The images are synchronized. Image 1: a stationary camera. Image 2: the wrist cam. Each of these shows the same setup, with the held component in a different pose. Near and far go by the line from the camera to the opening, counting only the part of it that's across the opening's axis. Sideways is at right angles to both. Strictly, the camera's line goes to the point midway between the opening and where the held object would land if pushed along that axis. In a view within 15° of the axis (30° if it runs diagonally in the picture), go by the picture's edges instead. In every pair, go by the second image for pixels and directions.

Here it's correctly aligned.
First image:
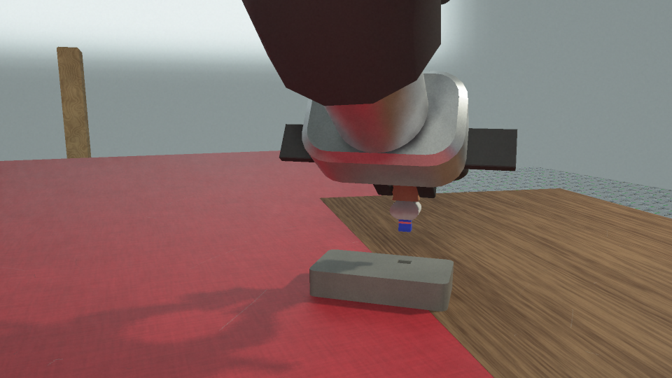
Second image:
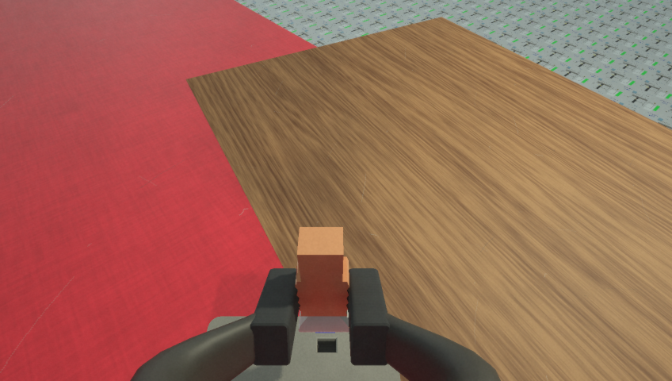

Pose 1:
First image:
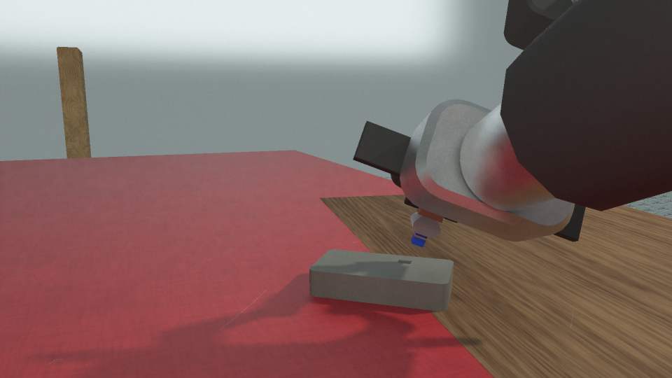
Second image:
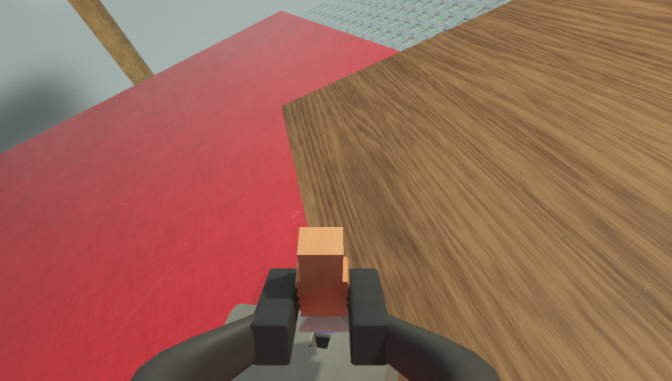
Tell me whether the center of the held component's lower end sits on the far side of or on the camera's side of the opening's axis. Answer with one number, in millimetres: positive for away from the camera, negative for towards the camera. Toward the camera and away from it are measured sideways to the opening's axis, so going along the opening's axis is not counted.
-5.9
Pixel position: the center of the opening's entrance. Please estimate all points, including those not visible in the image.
(319, 340)
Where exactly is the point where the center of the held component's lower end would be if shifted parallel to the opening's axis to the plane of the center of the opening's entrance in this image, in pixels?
(336, 340)
